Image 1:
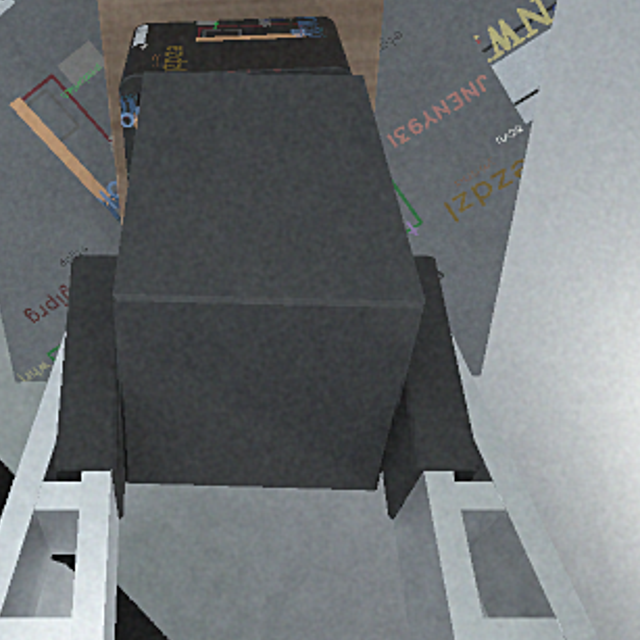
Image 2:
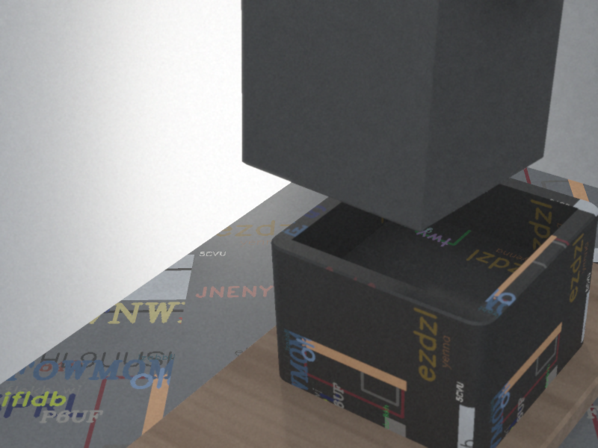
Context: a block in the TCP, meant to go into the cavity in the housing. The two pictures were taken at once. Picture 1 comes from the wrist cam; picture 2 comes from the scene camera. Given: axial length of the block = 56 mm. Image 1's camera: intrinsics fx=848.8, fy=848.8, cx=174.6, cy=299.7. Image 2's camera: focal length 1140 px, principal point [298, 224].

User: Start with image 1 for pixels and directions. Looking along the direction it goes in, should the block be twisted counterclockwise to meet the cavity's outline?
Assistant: Yes.

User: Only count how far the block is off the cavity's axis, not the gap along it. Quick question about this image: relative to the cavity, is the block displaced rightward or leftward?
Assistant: It's displaced rightward.

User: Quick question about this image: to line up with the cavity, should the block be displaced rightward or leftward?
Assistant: It should be displaced leftward.

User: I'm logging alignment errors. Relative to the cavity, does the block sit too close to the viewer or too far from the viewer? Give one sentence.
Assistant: It sits too close to the viewer.

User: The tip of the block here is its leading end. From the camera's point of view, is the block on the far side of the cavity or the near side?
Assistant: The near side

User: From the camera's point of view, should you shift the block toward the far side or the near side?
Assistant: The far side

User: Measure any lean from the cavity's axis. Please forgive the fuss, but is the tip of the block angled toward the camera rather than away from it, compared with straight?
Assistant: Yes
